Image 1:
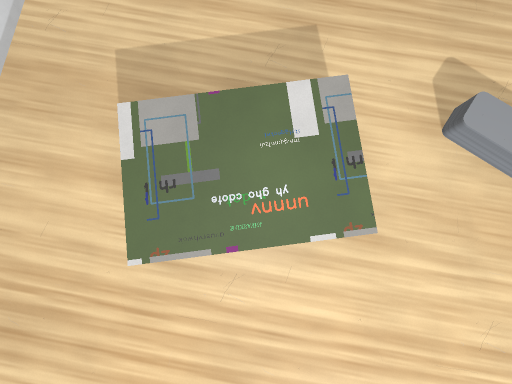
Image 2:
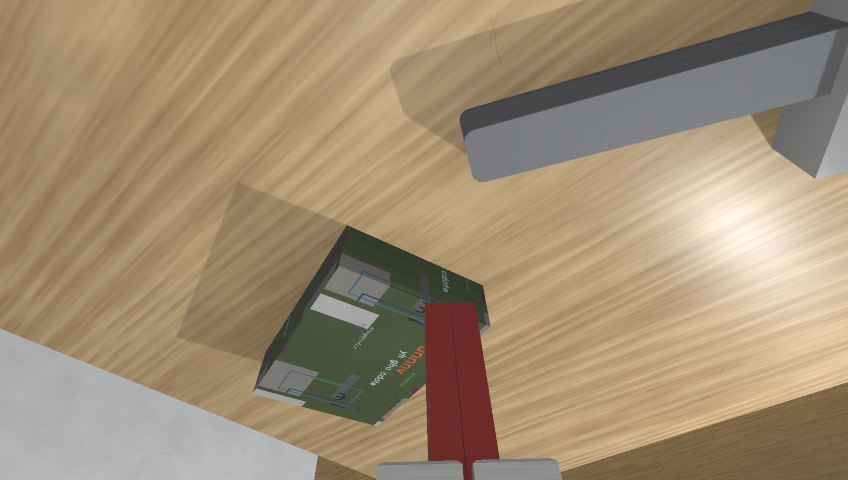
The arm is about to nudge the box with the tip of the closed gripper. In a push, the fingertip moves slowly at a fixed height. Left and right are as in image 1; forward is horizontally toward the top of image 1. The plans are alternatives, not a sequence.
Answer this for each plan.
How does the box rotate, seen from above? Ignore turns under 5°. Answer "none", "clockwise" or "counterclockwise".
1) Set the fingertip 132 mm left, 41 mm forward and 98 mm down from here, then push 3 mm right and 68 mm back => none
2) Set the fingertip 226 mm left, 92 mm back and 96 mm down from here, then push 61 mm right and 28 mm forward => none
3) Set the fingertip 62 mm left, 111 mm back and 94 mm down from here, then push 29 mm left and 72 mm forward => counterclockwise
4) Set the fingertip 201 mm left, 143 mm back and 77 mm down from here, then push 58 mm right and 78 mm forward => clockwise
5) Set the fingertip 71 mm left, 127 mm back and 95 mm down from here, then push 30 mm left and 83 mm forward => counterclockwise
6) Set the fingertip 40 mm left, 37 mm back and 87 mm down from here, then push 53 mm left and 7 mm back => none
